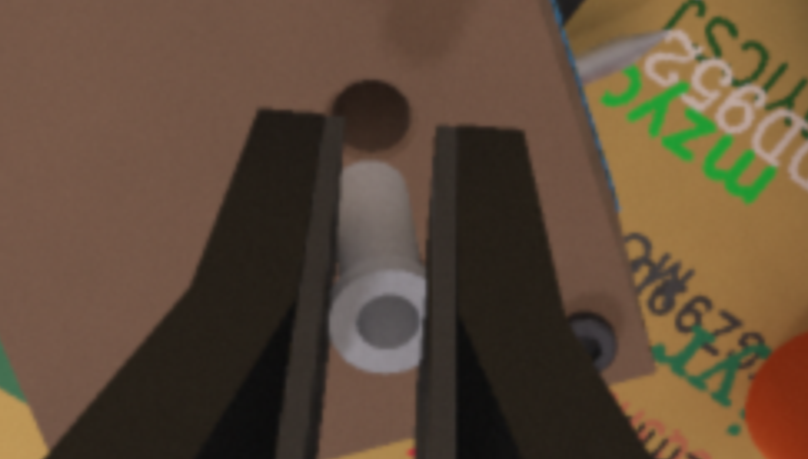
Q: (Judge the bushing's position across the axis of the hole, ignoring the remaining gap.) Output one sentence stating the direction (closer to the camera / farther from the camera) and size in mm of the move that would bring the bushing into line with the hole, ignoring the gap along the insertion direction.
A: Move it 2.8 mm closer to the camera.
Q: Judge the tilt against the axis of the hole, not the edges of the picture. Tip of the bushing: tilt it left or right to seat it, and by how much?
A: Right by 4°
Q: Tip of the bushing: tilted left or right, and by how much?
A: Left by 4°
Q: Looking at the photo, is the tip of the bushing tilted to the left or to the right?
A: To the left.
